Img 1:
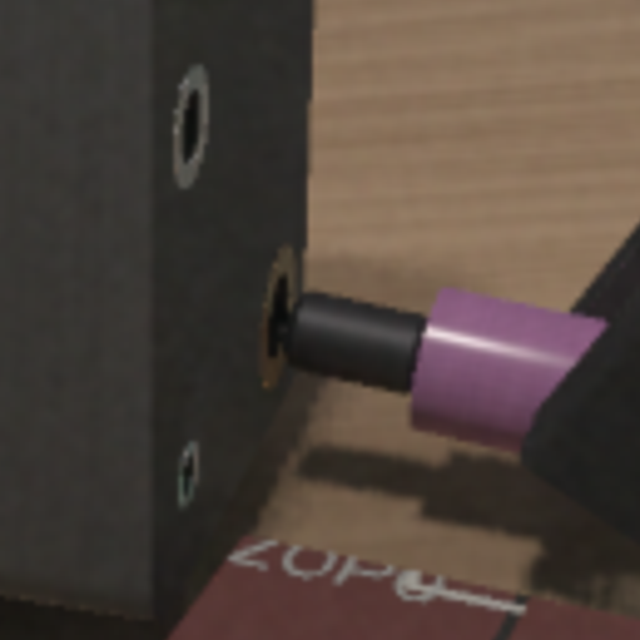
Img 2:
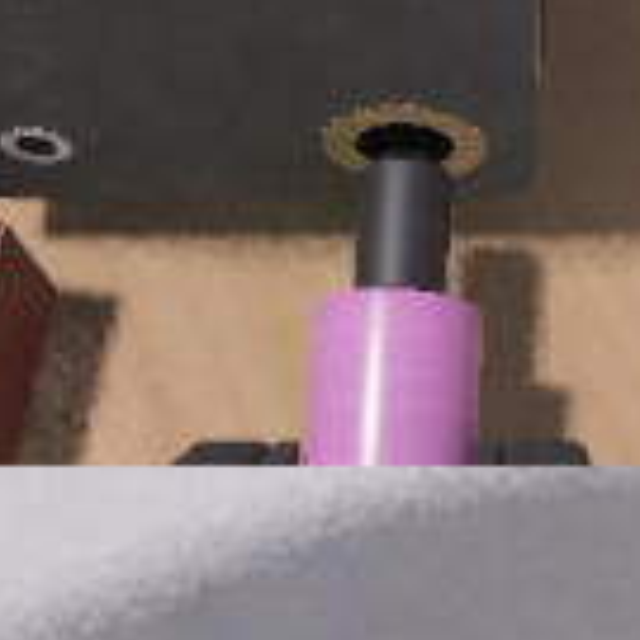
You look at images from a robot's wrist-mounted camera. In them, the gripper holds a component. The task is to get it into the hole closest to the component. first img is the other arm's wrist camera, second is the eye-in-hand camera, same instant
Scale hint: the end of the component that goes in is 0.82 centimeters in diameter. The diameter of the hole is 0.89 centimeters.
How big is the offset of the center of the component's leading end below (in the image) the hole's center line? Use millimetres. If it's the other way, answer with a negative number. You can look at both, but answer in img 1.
0.8
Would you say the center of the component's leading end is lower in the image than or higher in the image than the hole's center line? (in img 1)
Lower
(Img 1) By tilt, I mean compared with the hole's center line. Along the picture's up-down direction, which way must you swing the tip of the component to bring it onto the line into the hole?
Downward
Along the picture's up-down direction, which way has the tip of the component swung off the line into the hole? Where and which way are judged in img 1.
Upward
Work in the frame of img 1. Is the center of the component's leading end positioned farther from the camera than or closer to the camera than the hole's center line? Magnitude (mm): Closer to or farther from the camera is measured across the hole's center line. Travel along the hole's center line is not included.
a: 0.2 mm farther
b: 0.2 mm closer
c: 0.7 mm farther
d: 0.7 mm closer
c
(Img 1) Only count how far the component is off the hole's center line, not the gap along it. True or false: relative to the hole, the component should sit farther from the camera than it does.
False
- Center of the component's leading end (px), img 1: [290, 327]
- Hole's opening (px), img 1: [277, 317]
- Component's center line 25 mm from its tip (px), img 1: [539, 383]
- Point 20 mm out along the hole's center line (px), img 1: [479, 342]
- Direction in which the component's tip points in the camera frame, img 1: [-0.93, -0.23, 0.28]
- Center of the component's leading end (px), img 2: [408, 163]
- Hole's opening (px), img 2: [404, 145]
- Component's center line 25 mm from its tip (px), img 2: [391, 437]
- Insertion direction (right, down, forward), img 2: [0.00, -0.91, 0.41]
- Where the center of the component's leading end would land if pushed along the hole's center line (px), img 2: [408, 151]
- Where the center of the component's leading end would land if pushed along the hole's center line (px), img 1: [278, 325]
